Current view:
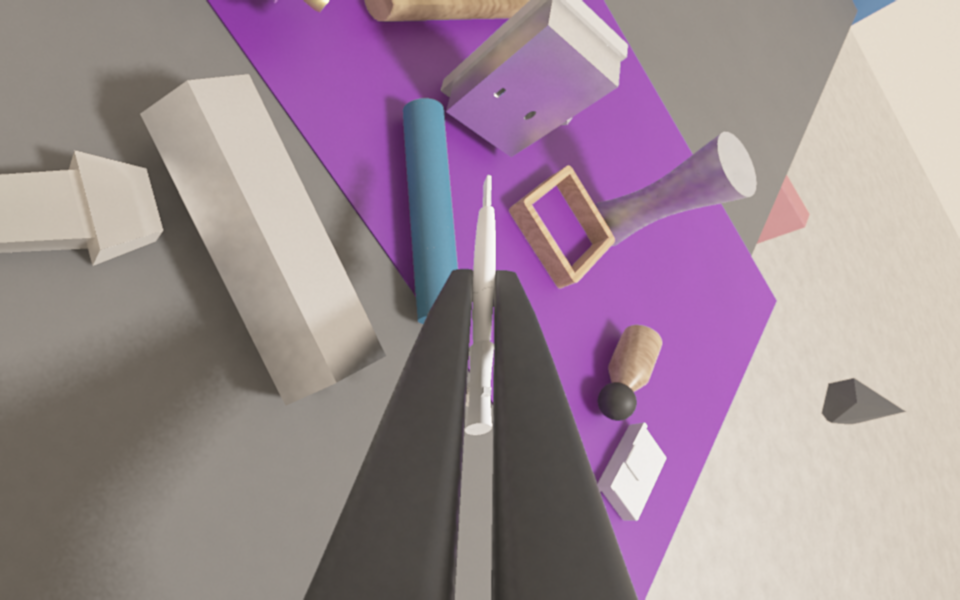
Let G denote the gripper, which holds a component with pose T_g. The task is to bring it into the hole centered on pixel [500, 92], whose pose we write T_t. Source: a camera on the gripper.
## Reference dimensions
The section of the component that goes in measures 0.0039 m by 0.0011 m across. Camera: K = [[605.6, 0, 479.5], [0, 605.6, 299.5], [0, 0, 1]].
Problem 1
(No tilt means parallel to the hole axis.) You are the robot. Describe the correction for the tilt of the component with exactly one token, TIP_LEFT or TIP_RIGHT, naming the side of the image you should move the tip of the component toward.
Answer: TIP_RIGHT

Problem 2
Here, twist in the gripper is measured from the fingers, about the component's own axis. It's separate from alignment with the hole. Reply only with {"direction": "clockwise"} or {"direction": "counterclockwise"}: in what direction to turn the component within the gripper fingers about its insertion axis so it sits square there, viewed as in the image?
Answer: {"direction": "counterclockwise"}

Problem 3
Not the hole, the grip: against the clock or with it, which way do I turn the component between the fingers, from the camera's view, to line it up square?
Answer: against

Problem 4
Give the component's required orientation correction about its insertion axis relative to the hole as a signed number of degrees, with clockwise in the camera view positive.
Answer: 22.3°

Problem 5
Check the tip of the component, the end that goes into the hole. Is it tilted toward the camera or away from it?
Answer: Away from it

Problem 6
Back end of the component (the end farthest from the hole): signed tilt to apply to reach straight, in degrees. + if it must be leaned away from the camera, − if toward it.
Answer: 1.7°

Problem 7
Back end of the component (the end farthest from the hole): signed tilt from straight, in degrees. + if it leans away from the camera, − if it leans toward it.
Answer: -1.7°

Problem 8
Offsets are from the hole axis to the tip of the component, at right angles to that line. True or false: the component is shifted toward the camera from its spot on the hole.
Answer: True

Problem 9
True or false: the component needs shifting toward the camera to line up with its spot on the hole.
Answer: False

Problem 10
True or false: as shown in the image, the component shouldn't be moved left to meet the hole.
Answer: False

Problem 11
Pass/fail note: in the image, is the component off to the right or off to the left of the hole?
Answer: Off to the right

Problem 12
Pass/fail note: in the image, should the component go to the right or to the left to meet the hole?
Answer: To the left
